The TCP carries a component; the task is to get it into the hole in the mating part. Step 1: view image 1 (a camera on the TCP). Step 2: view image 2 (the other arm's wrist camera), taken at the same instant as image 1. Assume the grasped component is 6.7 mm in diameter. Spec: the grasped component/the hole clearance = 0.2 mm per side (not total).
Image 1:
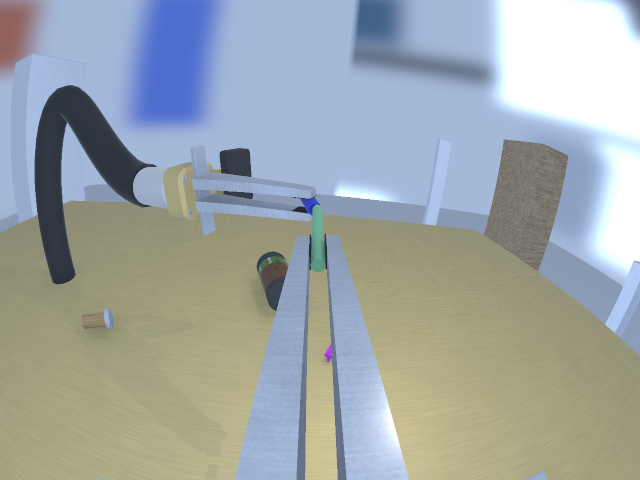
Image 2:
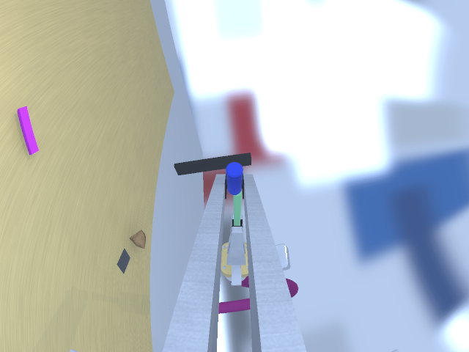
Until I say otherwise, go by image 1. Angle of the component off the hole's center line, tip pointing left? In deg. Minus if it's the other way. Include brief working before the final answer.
Tip at [317, 209]
50 mm back along its center line: [317, 240]
If it were straight, that would be at [337, 239]
The difference has a component of 19.5 px left
At about 1.83 px/mm, that's 19.5 / 1.83 = 10.7 mm
Its back end leans asin(10.7 / 50) = 12° that way, so its tip points right
=> -12
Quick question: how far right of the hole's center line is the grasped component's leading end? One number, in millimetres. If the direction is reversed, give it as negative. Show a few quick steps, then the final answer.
Tip at [317, 209], hole at [314, 208]
Gap along the axis ≈ 8.6 mm
Pushed straight in, it lands at [314, 205]
Its miss has a component of 0.8 px right
Scale that way ≈ 1.35 px/mm
Offset = 0.8 / 1.35 = 0.6 mm
=> 0.6
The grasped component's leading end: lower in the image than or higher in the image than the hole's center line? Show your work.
Tip at [317, 209], hole at [314, 208]
Gap along the axis ≈ 8.6 mm
Pushed straight in, it lands at [314, 205]
Its miss has a component of 3.4 px up in the image
Scale that way ≈ 1.3 px/mm
Offset = 3.4 / 1.3 = 2.6 mm
=> Higher
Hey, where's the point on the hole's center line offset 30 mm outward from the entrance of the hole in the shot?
[323, 224]
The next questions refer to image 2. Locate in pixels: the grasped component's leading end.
[237, 192]
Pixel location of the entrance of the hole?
[234, 188]
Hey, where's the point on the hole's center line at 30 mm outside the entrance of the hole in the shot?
[234, 202]
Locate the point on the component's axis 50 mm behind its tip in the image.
[237, 220]
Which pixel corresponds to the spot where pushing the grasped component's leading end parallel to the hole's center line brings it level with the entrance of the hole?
[237, 187]
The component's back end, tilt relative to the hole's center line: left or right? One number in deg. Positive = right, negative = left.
0
